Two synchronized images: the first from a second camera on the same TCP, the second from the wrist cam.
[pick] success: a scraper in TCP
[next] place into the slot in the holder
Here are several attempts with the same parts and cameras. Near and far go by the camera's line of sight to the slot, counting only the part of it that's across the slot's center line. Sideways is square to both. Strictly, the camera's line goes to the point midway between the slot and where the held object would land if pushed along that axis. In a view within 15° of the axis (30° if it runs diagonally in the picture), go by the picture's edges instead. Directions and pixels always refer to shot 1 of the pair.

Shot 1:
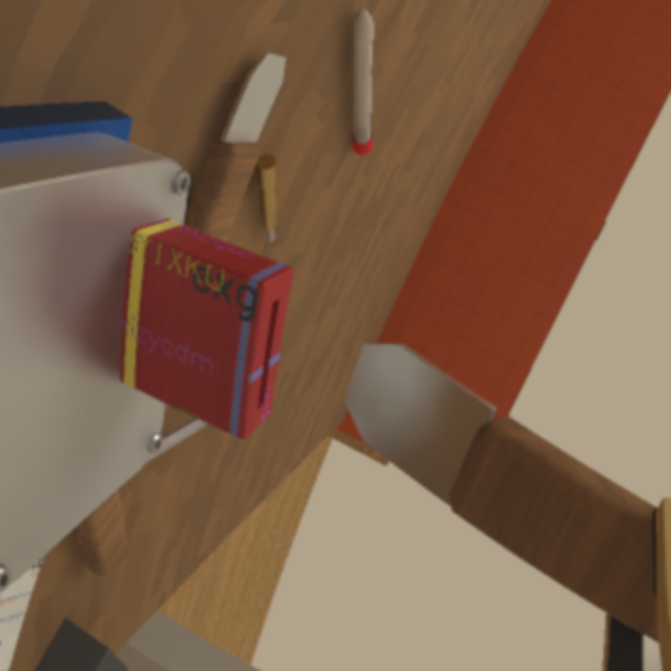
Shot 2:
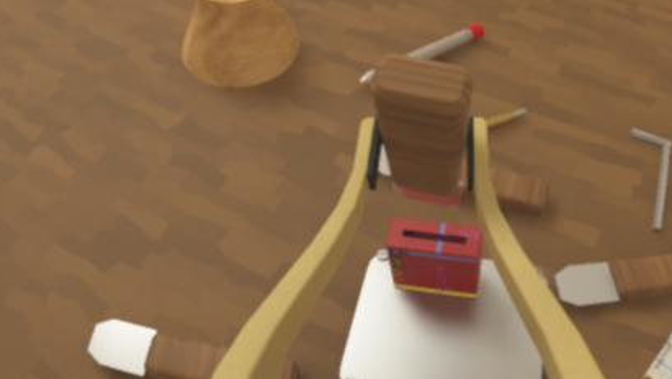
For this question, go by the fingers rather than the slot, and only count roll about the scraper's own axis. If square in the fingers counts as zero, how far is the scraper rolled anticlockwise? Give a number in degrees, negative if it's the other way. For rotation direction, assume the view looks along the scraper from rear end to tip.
-10.9
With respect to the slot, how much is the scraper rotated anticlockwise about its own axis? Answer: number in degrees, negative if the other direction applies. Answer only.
-2.5
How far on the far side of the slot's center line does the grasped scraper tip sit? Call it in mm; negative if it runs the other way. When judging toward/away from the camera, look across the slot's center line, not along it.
1.3
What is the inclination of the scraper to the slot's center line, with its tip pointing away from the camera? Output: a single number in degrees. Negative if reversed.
17.1
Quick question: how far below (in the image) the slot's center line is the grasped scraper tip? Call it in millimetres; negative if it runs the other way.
-3.1
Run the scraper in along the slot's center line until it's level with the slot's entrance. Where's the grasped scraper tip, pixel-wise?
[274, 341]

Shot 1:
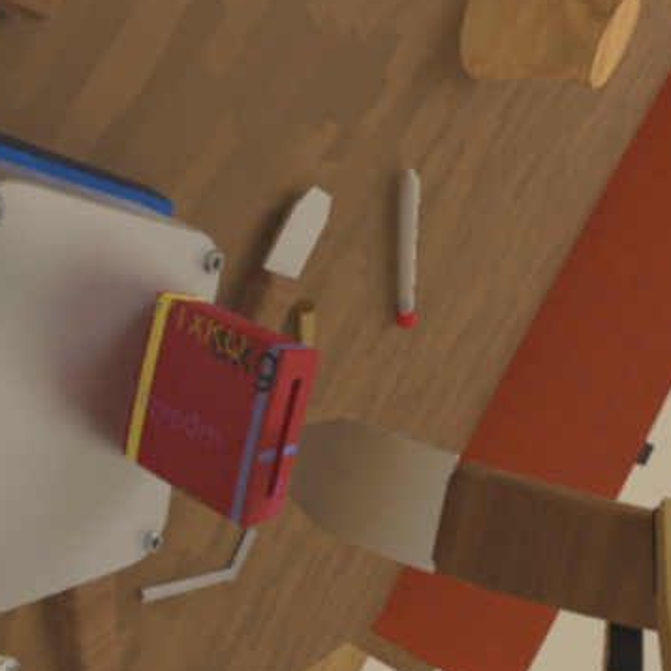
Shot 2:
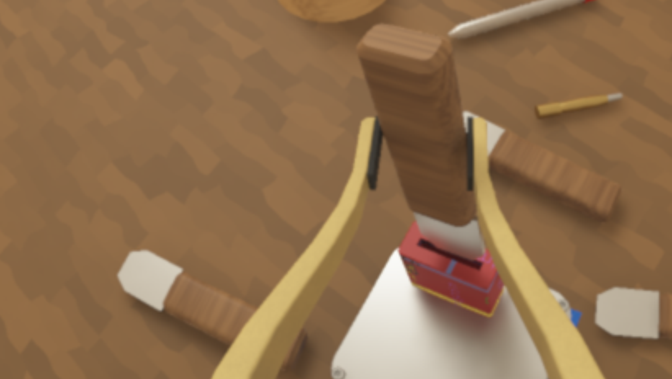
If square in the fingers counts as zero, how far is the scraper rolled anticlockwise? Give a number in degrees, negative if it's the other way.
-24.3
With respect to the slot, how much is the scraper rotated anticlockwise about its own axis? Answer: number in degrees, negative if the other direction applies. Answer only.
0.6
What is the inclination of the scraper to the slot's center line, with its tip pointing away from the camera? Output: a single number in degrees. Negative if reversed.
-0.8
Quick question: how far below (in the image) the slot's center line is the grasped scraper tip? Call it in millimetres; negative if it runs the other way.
2.5
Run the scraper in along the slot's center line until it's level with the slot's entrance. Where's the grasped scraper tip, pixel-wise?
[278, 452]

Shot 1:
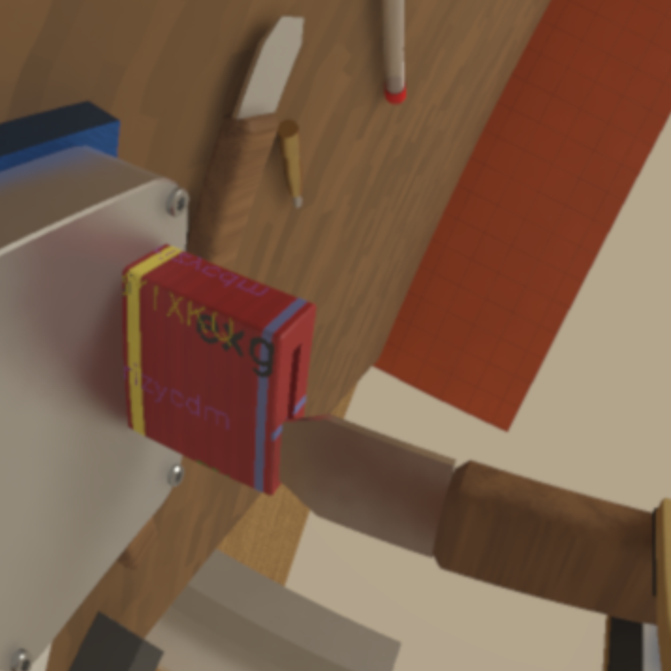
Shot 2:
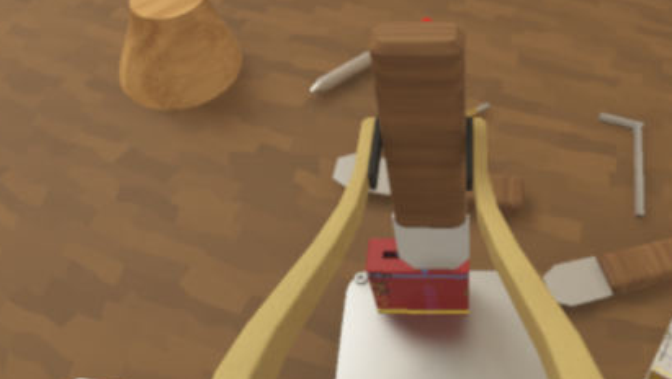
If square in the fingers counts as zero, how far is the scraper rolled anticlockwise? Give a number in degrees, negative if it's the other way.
0.0
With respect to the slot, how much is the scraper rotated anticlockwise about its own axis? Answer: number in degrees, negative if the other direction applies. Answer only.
0.0
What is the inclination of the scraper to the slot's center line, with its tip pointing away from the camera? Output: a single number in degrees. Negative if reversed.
0.0
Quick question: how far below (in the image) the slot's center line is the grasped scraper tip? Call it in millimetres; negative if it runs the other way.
8.3
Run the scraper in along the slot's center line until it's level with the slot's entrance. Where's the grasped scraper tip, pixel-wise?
[276, 448]

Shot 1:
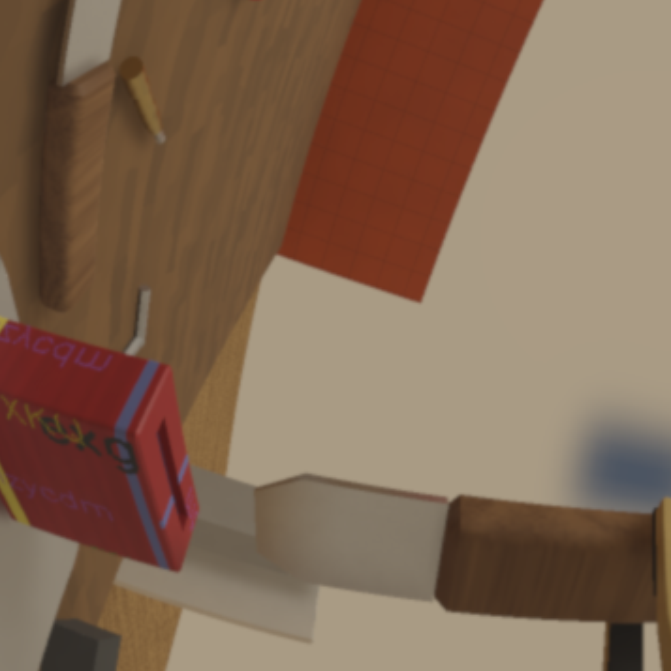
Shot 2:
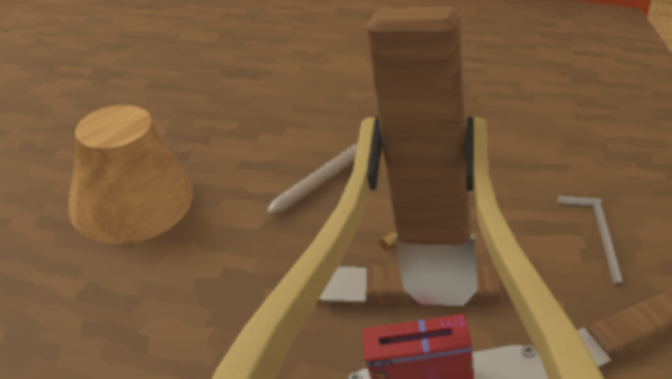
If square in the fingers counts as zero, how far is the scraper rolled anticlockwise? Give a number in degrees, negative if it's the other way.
-3.8
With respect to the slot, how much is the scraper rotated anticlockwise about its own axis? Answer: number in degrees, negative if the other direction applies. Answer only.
-14.4
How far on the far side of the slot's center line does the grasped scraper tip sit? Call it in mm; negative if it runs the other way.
9.6
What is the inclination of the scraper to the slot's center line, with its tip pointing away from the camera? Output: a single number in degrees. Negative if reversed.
-0.1
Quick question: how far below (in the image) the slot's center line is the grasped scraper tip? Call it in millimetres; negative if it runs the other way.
3.4
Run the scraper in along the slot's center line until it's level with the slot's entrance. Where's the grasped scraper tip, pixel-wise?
[186, 504]
